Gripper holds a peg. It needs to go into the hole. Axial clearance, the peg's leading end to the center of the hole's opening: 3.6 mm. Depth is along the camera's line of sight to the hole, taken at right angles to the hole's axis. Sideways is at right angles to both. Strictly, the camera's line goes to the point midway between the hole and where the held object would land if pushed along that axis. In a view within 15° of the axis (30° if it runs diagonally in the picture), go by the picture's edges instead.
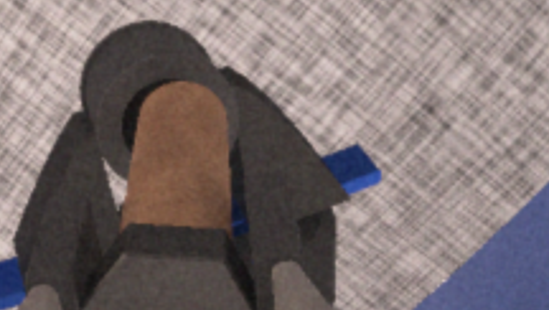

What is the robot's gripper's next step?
Swing the peg's back end 15 degrees to the right, pivoting on its tip. Shift the peg 3.7 mm to the left and 1.0 mm further from the camera. Then guide it straight in.
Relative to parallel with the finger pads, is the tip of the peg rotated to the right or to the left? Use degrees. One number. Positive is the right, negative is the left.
+1
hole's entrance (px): (169, 124)
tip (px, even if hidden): (183, 118)
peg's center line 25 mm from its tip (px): (180, 168)
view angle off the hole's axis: 22 degrees
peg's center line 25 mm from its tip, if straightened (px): (206, 155)
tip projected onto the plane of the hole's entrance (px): (180, 113)
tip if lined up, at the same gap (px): (171, 129)
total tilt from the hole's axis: 15 degrees
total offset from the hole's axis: 3.8 mm
